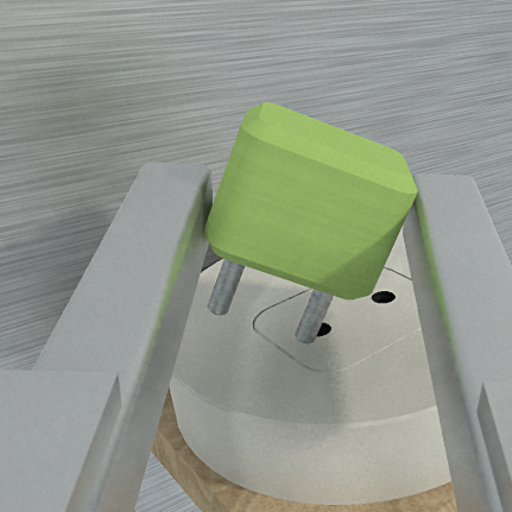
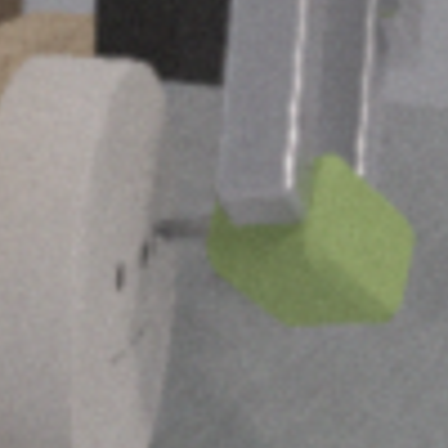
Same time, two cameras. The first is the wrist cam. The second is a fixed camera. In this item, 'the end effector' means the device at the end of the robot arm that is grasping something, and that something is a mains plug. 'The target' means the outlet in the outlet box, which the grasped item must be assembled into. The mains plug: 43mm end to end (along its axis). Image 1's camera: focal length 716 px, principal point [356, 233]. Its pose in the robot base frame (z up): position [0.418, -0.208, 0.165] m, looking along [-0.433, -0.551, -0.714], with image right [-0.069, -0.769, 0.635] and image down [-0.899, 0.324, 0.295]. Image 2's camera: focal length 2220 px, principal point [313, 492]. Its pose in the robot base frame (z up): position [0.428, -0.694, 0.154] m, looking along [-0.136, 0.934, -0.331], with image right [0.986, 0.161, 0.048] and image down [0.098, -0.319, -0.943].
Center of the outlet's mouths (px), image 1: [352, 312]
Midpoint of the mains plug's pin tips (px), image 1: [260, 325]
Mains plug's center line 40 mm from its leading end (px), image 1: [330, 150]
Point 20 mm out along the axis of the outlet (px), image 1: [345, 233]
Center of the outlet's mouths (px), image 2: [132, 265]
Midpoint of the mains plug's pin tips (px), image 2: [190, 250]
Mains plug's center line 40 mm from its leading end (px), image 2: [358, 240]
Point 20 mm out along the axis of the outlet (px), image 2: [235, 273]
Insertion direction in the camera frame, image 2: [-0.99, -0.10, 0.14]
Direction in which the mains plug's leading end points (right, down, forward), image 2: [-0.83, -0.01, 0.56]
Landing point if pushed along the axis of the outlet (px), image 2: [158, 247]
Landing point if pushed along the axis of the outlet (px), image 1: [264, 350]
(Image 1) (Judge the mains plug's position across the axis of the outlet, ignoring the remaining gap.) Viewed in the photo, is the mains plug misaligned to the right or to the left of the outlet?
Left
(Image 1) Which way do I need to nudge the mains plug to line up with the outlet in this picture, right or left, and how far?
Right, 19.9 mm
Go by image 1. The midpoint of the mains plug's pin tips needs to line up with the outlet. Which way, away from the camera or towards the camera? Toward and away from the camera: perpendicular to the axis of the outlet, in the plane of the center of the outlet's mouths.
Away
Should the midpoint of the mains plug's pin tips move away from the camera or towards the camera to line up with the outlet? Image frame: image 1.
Away
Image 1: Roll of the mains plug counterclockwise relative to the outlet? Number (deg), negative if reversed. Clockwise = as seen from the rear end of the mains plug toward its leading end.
-37
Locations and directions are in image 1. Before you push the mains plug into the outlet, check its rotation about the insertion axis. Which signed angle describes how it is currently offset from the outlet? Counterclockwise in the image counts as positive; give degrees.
-37°
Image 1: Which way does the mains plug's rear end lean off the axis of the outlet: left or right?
Right
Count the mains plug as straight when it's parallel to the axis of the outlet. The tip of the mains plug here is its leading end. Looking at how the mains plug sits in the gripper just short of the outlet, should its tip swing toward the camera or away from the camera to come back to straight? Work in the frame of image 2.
Its tip should swing 26° toward the camera.
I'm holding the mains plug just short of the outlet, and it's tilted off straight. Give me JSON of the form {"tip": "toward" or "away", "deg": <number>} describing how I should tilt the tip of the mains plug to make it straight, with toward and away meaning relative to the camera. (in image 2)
{"tip": "toward", "deg": 26}
